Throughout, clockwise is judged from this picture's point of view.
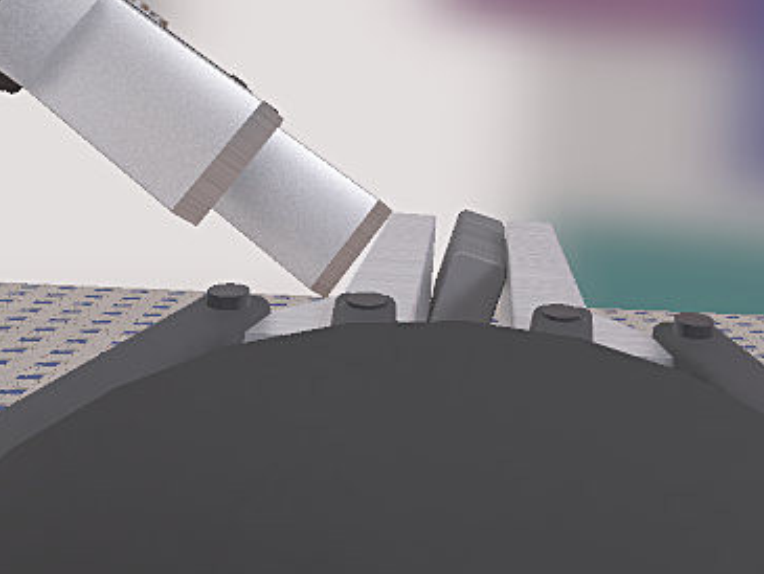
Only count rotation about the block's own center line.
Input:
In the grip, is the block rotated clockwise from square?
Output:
Yes
